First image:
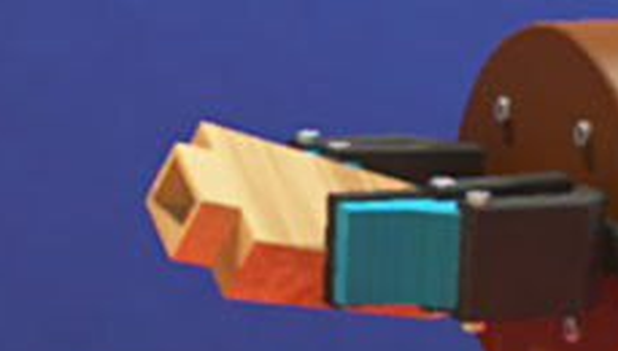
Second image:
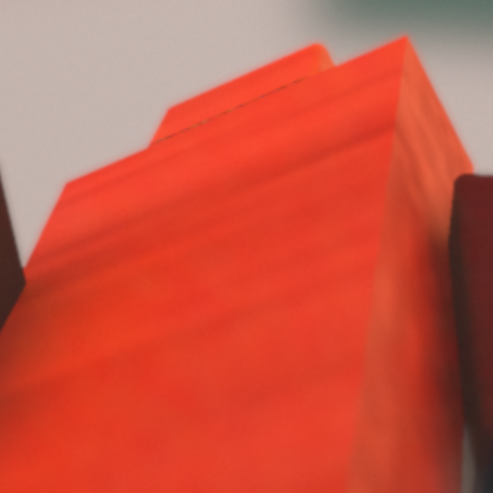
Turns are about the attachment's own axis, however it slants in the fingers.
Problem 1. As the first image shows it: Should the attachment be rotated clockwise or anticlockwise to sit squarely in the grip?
Anticlockwise

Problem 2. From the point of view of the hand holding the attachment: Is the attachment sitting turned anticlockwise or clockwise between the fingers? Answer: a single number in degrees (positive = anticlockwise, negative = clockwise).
27.6

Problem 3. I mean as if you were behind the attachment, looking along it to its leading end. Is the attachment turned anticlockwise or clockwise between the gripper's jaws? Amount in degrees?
27.6° anticlockwise
